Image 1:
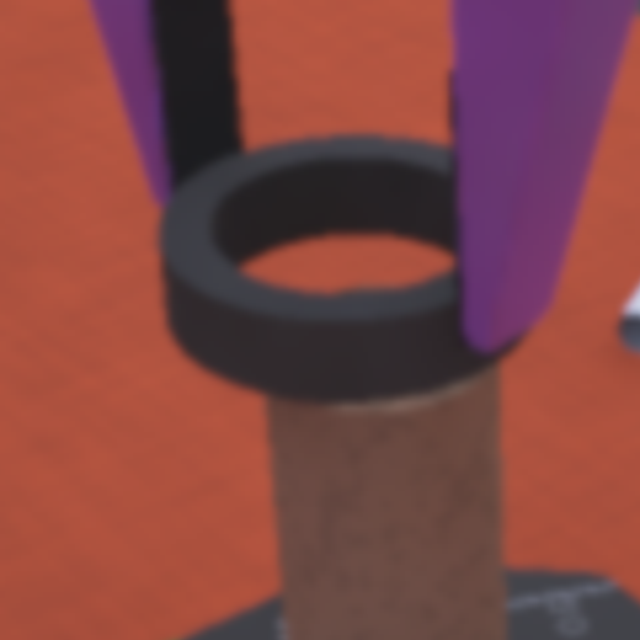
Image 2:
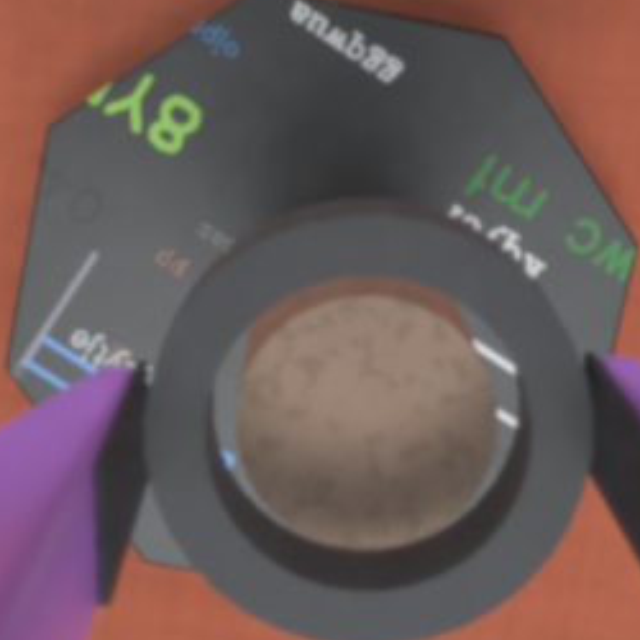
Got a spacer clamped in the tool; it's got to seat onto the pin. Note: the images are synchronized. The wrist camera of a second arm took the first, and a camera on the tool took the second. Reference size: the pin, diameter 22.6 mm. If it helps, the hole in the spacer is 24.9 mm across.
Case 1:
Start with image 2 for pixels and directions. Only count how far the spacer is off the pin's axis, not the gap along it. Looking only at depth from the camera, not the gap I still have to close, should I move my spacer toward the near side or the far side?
Toward the far side.
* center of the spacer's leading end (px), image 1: [352, 303]
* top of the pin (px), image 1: [380, 345]
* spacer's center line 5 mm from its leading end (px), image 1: [350, 256]
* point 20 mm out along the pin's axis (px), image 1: [370, 154]
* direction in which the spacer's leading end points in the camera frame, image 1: [-0.01, 0.83, 0.55]
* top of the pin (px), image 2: [366, 424]
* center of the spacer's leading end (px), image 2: [365, 403]
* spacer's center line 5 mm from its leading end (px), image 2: [367, 422]
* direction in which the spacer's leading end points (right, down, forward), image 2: [0.01, -0.16, 0.99]
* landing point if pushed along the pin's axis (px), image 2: [362, 383]
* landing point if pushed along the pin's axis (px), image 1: [356, 362]
